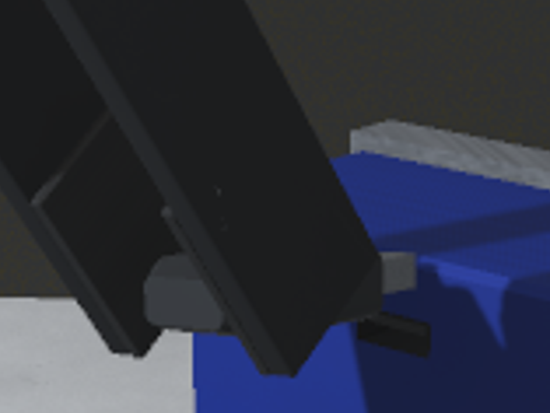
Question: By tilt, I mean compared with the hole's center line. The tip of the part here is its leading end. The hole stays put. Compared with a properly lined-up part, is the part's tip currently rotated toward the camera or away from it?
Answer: The tip is rotated 5.9° away from the camera.
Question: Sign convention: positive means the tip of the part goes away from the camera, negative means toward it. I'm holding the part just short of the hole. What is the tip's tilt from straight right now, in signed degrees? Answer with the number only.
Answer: 5.9
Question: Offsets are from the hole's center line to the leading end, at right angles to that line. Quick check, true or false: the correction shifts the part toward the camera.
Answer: False
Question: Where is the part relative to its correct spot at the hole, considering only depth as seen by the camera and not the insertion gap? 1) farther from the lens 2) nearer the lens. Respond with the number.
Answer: 2
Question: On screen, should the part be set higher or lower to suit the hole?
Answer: lower
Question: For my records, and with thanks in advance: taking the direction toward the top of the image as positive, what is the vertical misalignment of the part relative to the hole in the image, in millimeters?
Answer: +9 mm
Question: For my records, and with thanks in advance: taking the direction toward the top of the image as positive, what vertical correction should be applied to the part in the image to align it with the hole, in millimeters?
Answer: -9 mm
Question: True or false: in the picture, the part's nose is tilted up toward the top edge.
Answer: False
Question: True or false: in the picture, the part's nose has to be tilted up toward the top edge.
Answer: True
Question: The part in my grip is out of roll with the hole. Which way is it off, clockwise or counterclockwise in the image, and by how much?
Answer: Counterclockwise, by 7.2°.
